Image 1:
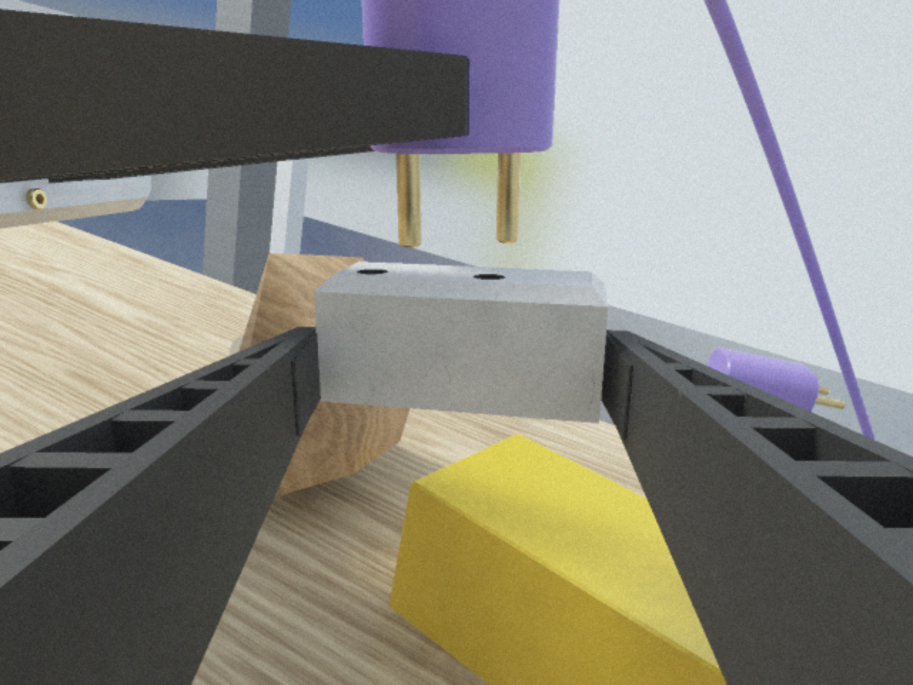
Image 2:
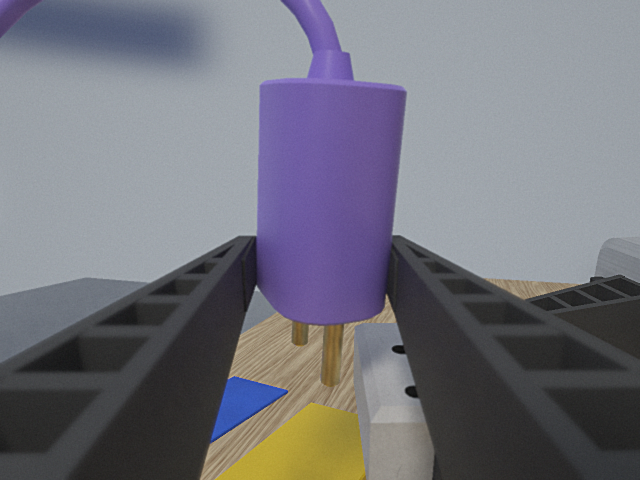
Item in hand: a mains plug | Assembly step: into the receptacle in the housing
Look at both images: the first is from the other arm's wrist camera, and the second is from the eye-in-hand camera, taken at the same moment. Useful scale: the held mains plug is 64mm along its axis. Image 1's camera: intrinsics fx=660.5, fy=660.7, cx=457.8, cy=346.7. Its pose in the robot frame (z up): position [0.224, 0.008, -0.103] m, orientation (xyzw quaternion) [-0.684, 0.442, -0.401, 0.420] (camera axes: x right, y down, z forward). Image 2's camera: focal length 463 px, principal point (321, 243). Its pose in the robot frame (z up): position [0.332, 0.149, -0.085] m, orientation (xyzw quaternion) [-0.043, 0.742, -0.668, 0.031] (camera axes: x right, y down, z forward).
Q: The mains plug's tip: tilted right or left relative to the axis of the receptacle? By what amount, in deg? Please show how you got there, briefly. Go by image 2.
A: Tip at (313, 361)
50 mm back along its center line: (326, 152)
If it were straight, that would be at (312, 152)
The difference has a component of 13.4 px right
At about 4.67 px/mm, that's 13.4 / 4.67 = 2.9 mm
Its back end leans asin(2.9 / 50) = 3° that way, so its tip points left
Answer: Left, 3°
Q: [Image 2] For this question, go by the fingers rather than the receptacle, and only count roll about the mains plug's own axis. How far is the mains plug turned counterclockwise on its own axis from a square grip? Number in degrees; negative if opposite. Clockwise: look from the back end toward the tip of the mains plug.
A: 23
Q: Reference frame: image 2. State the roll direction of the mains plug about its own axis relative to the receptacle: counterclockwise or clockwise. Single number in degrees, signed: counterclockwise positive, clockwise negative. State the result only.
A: 23
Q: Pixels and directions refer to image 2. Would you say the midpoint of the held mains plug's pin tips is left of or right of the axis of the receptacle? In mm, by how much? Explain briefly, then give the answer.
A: Tip at (313, 361), receptacle at (407, 368)
Gap along the axis ≈ 1.8 mm
Pushed straight in, it lands at (313, 367)
Its miss has a component of 94.3 px left
Scale that way ≈ 4.13 px/mm
Offset = 94.3 / 4.13 = 22.8 mm
Answer: Left, 22.8 mm
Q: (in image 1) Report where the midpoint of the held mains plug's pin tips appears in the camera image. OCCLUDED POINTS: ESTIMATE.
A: (459, 243)
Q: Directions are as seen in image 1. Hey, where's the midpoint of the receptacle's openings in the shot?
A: (429, 274)
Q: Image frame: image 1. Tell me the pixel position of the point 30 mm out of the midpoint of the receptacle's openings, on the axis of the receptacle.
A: (429, 70)
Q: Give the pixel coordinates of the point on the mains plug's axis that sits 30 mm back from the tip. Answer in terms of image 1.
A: (459, 73)
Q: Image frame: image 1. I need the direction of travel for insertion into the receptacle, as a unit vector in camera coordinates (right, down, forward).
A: [-0.01, 0.96, 0.29]
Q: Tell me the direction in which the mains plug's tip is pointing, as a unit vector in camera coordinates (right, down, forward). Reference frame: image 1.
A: [0.00, 0.94, 0.34]
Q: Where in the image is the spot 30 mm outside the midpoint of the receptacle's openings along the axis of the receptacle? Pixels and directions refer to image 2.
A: (414, 250)
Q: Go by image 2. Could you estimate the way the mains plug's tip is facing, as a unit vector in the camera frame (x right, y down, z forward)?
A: [-0.06, 0.96, 0.28]
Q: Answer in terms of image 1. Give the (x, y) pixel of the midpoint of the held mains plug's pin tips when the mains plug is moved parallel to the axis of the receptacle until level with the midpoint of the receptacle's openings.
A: (459, 253)
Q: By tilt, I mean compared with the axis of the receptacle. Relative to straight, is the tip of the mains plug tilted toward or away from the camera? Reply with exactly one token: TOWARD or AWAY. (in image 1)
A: AWAY
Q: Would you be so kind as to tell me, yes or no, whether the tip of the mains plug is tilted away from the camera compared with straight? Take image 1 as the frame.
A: Yes
